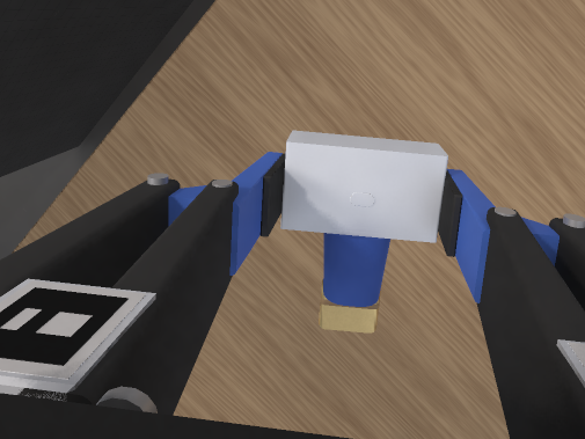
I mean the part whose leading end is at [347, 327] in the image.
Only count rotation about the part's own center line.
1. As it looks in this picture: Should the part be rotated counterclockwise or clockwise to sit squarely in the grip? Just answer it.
Clockwise
